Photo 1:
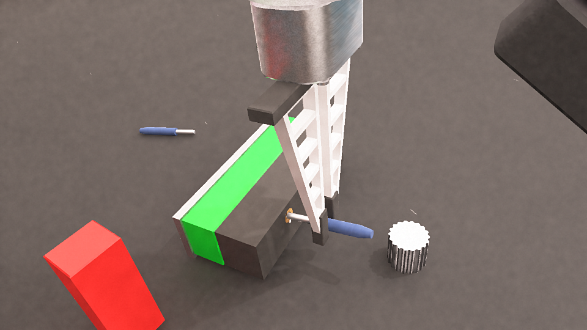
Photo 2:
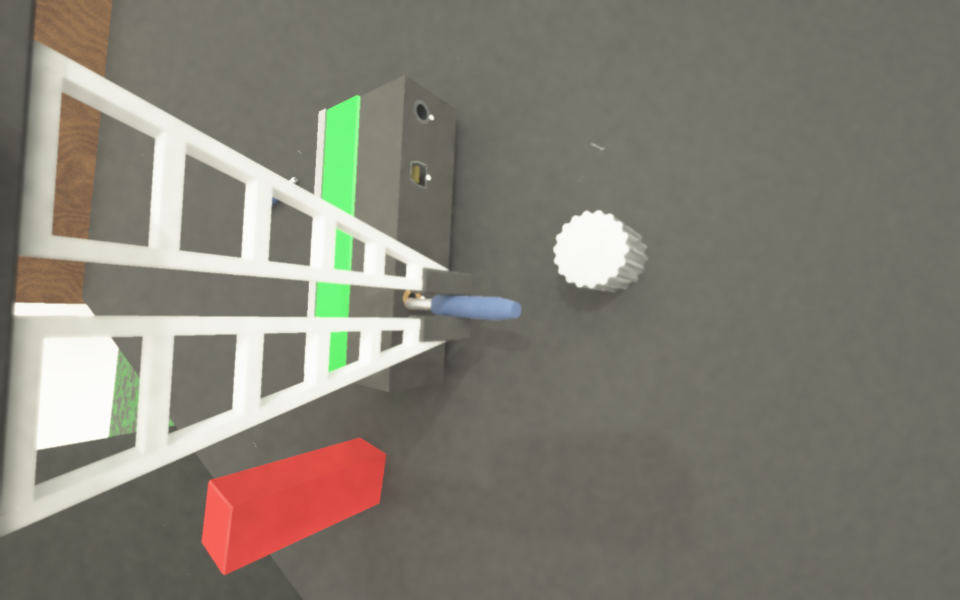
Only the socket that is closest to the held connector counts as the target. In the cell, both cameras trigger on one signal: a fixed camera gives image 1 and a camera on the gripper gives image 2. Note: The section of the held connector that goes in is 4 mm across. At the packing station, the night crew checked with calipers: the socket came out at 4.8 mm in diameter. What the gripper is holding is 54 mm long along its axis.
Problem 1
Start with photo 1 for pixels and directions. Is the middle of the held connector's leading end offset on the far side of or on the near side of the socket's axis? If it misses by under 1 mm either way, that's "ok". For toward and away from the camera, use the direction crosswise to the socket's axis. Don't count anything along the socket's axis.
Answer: Near side
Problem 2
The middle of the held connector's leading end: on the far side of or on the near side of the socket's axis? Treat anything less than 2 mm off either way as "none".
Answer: Near side
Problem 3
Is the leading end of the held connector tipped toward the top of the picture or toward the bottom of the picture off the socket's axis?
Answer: Down
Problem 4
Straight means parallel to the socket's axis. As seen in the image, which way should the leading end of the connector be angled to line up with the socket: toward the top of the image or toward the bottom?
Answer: top
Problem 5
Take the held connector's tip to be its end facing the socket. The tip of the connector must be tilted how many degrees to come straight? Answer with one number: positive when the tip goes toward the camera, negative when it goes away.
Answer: +6°
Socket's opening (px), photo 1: (288, 215)
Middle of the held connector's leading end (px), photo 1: (287, 215)
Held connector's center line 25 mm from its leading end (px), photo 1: (324, 223)
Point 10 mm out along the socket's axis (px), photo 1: (303, 220)
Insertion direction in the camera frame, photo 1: [-0.88, -0.23, 0.41]
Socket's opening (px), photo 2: (412, 298)
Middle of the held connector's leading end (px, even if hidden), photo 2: (408, 303)
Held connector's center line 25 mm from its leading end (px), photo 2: (451, 306)
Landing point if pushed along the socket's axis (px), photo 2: (408, 303)
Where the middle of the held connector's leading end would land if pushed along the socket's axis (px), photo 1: (286, 215)
